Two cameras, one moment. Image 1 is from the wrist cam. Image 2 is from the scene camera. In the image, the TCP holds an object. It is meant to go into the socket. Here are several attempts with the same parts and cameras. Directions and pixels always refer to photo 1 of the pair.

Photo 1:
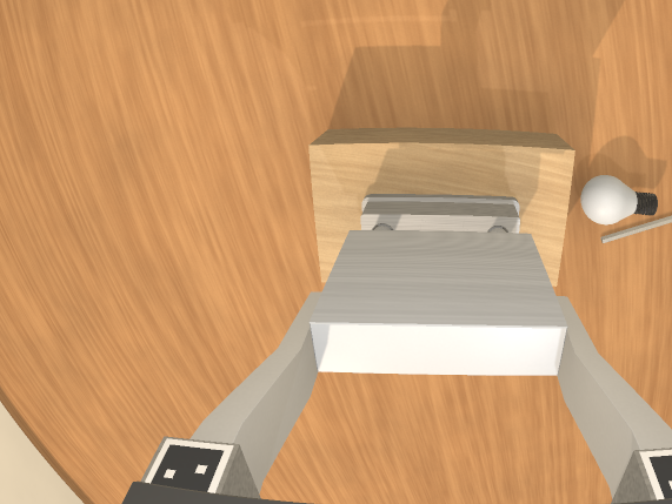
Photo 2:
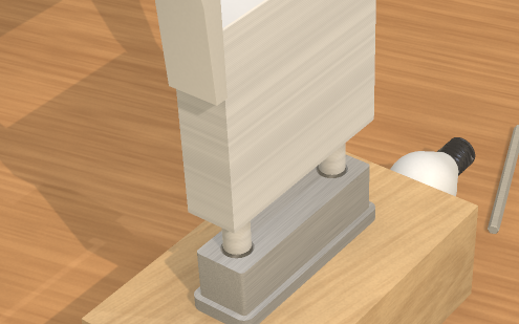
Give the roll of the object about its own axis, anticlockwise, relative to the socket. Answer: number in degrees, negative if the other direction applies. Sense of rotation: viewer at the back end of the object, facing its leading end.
0
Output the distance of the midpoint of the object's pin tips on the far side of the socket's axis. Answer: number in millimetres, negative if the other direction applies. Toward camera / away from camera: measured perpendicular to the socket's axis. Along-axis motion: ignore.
0.0
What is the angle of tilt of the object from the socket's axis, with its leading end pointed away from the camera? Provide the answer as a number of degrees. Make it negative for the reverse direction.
0
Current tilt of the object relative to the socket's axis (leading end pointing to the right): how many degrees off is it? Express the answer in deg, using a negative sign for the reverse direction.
0
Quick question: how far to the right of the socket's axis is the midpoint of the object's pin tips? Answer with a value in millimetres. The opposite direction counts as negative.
0.0
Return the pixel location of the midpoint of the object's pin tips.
[440, 235]

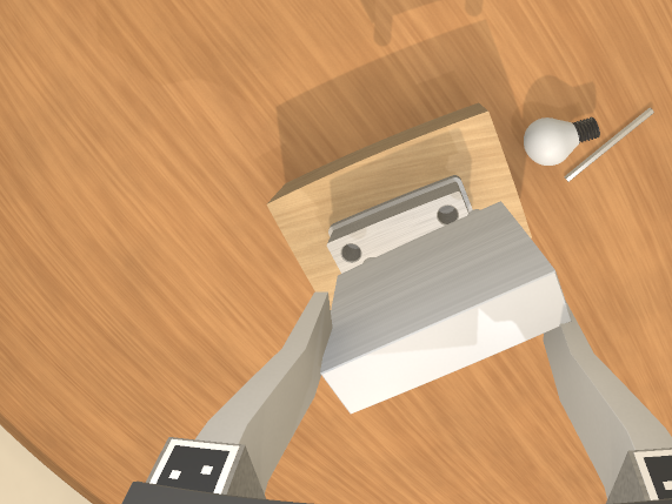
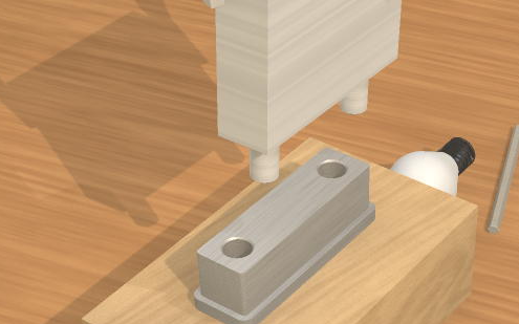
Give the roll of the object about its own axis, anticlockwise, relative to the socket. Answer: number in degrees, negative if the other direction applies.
+2
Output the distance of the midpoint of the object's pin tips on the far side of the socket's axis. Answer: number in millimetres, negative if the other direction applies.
-3.9
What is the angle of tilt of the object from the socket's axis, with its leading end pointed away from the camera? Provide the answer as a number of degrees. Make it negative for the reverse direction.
+2
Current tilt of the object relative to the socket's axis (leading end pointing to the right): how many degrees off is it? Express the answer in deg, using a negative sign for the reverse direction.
-4
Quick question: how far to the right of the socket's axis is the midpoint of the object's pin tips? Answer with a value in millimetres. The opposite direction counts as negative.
+10.6
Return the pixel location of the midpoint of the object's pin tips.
[423, 241]

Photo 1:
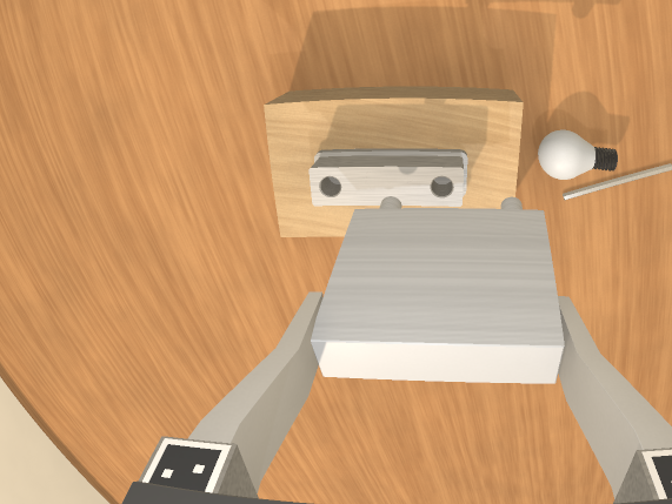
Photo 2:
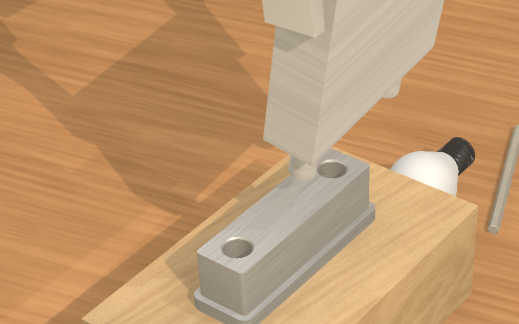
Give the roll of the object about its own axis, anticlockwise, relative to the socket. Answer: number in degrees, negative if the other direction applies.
+3
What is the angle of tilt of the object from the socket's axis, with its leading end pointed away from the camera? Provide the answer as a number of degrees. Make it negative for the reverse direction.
-11
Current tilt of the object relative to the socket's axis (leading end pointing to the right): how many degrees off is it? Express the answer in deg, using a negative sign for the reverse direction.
+1
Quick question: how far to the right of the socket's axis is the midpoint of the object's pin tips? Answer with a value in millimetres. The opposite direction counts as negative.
+26.8
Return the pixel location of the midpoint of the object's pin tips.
[451, 204]
